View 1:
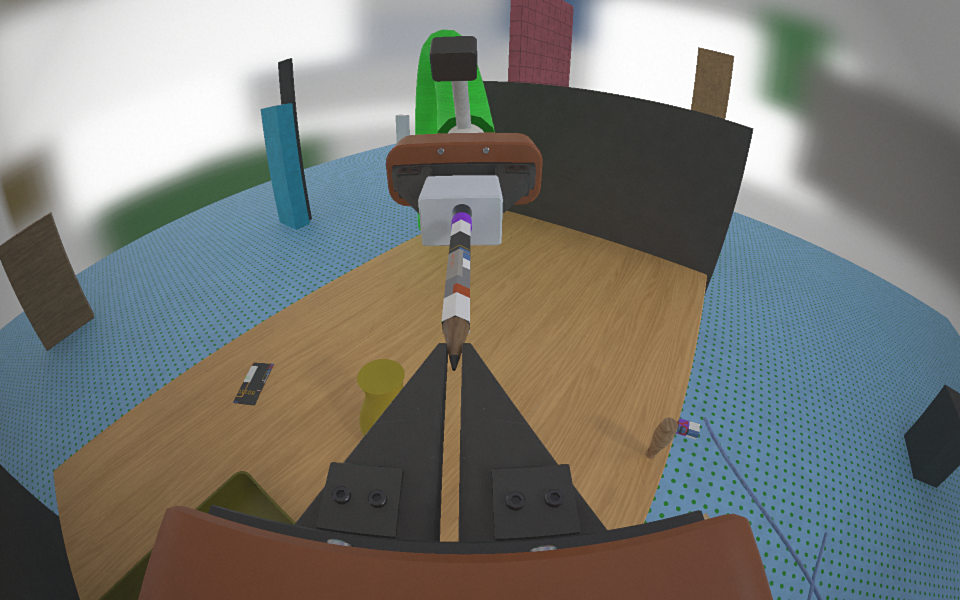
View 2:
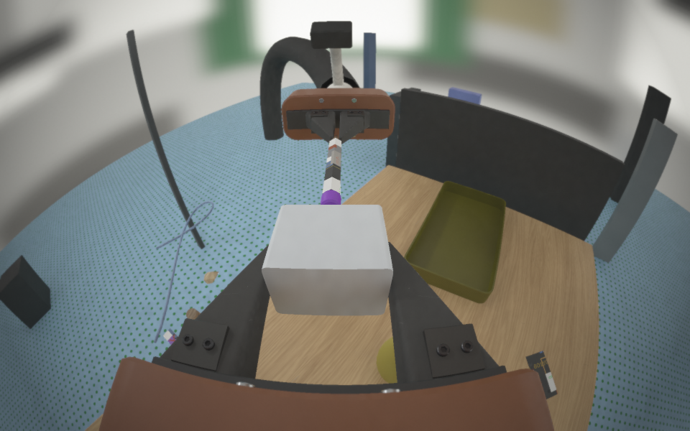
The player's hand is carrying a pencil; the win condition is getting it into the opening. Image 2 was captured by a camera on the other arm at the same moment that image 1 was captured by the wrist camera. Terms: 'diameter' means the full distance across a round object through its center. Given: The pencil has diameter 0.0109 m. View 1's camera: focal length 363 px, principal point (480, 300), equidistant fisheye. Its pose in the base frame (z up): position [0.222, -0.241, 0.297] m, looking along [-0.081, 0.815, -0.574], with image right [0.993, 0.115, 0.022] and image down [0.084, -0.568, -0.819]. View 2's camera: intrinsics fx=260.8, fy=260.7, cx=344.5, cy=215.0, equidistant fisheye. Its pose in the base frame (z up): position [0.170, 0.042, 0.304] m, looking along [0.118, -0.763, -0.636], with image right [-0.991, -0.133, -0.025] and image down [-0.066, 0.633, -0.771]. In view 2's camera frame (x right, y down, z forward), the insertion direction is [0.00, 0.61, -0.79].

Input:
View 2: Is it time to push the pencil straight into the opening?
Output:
Yes. It's lined up and straight, so slide it straight in.
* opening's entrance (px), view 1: (462, 213)
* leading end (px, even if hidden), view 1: (461, 220)
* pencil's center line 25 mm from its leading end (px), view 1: (460, 241)
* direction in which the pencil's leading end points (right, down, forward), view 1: [-0.02, -0.60, 0.80]
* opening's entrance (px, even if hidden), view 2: (329, 220)
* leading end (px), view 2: (330, 209)
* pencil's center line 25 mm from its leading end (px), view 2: (332, 183)
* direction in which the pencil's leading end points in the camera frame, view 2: [0.00, 0.61, -0.79]
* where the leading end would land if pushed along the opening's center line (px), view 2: (329, 221)
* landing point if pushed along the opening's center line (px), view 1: (462, 213)
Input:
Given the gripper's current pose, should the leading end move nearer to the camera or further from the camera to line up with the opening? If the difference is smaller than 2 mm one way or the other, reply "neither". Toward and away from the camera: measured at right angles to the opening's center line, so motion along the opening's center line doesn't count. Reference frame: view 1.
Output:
neither
